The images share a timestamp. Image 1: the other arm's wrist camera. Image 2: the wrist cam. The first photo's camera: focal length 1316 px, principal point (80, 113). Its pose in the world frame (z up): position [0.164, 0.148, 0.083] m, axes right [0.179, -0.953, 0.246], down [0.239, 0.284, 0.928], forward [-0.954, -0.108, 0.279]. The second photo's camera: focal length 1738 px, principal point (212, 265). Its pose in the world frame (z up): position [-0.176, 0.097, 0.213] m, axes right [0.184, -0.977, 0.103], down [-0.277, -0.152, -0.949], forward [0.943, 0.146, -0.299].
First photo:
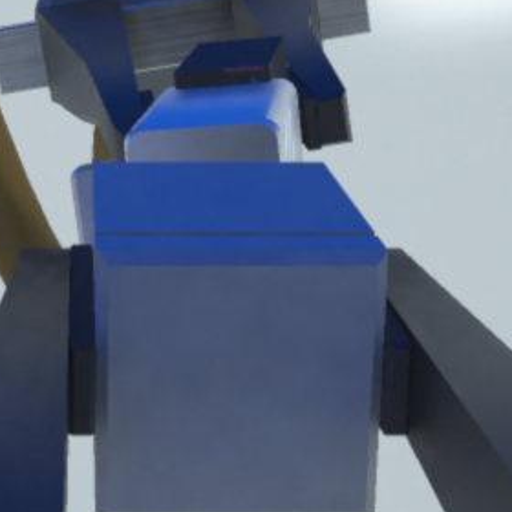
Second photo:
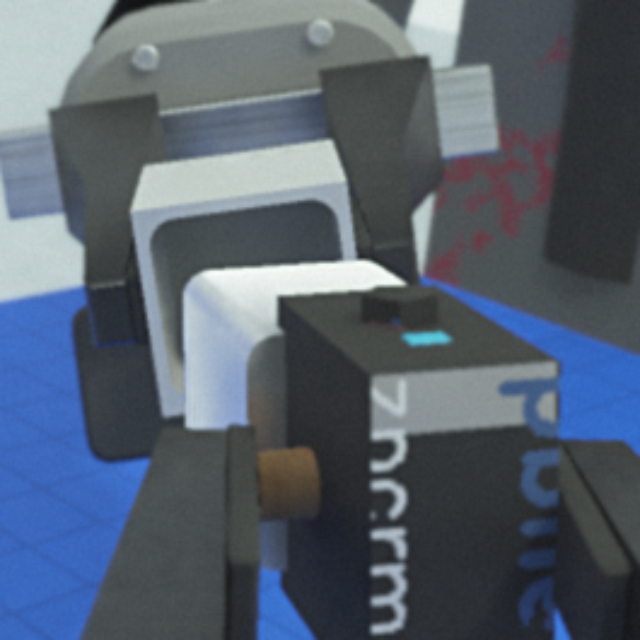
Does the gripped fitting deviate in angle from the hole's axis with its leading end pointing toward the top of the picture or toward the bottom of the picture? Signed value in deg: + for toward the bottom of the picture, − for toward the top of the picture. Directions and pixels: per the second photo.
1
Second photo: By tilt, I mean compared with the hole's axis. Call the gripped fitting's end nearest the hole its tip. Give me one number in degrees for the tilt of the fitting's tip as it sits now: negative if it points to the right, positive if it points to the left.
+13°
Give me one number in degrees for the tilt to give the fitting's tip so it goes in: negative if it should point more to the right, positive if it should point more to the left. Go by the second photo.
-13°
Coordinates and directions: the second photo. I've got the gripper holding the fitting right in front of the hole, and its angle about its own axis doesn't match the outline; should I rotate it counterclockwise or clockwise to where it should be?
Rotate it 7° counterclockwise.
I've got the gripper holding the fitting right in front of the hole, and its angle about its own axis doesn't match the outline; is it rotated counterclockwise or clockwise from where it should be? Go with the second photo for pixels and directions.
It's rotated 7° clockwise from where it should be.
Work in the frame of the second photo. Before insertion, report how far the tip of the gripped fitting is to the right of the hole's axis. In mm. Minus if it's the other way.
3.0
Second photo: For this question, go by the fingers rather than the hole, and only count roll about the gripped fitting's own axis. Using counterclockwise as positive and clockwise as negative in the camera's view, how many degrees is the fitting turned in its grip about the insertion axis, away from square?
+3°
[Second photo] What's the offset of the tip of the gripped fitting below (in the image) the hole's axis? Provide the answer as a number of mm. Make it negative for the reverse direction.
-0.4
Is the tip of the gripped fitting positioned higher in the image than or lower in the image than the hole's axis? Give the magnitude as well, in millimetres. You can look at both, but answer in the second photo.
higher, 0.4 mm
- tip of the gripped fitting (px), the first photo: (207, 200)
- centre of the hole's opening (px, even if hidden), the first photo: (205, 271)
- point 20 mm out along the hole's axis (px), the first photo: (191, 221)
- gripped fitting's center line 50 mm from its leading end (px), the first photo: (246, 121)
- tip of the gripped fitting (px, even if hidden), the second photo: (284, 365)
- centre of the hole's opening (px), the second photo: (253, 300)
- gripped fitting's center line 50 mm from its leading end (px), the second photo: (447, 526)
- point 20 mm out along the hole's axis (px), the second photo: (255, 344)
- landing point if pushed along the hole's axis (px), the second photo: (277, 298)
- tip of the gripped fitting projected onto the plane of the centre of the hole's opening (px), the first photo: (231, 270)
